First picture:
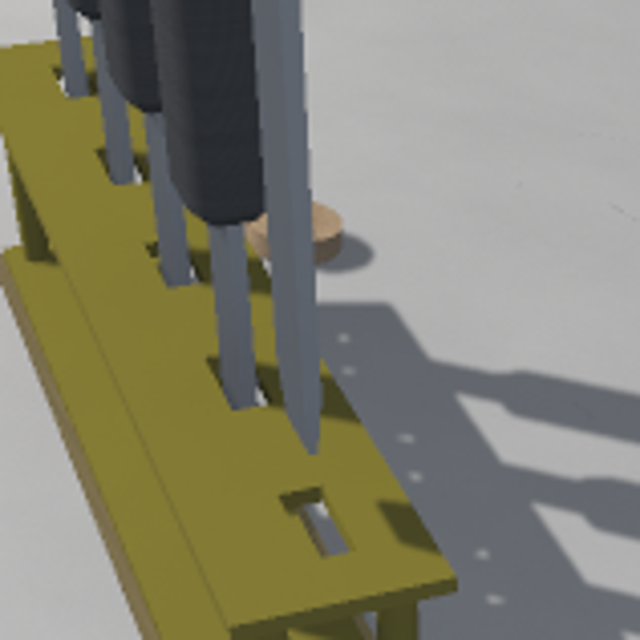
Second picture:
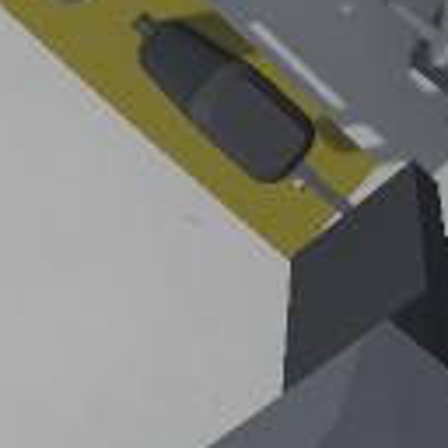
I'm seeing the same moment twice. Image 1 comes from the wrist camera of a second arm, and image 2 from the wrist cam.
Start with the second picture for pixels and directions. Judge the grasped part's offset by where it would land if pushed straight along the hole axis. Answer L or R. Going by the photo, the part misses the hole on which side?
L

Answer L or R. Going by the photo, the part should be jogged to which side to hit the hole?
R

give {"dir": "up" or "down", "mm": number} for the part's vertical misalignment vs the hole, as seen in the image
{"dir": "up", "mm": 2.9}

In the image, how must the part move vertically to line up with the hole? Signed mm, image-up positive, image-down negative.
-2.9 mm
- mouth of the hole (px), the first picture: (316, 522)
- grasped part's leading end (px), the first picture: (302, 434)
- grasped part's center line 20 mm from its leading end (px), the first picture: (292, 280)
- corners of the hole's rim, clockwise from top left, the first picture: (277, 494), (321, 485), (357, 550), (311, 560)
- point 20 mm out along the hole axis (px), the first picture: (308, 377)
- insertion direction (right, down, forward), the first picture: [-0.01, 0.73, 0.68]
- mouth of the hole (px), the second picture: (286, 159)
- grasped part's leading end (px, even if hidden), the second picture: (284, 156)
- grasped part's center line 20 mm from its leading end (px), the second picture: (312, 181)
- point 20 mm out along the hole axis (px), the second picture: (313, 182)
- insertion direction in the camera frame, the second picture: [-0.31, -0.11, 0.95]
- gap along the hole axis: 9.9 mm
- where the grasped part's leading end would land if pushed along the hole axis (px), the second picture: (271, 146)
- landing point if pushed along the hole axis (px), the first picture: (306, 503)

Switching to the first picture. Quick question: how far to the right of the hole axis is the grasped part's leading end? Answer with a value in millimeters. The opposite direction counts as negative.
-1.1

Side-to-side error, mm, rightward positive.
-1.1 mm

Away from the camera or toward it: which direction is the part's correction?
Toward the camera.

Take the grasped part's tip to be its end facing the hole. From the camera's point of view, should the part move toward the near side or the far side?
Toward the near side.
